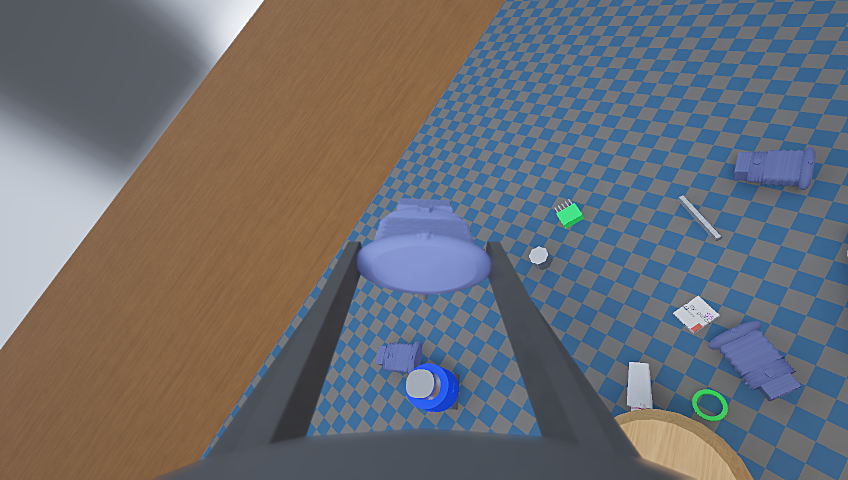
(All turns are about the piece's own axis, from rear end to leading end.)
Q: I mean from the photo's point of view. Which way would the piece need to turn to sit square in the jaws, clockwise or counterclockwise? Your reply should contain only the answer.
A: counterclockwise
